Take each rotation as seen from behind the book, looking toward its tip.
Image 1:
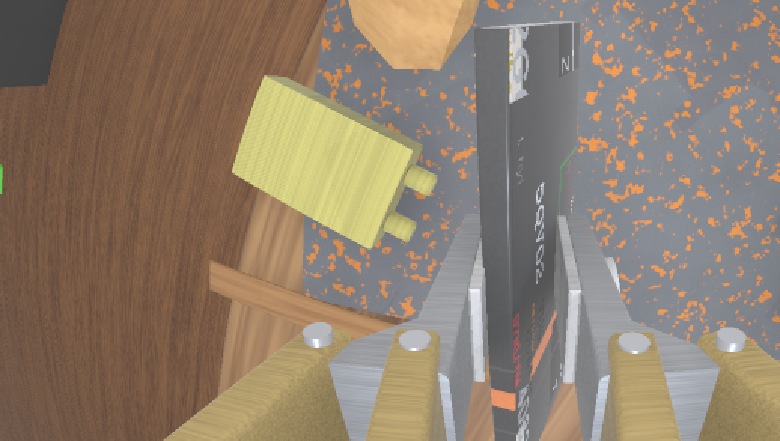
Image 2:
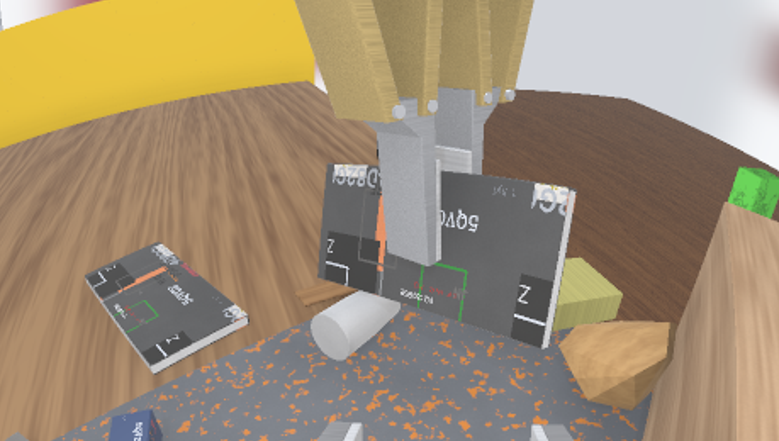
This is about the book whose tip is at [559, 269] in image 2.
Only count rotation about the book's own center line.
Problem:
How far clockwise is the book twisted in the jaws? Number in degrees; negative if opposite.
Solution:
-17.8
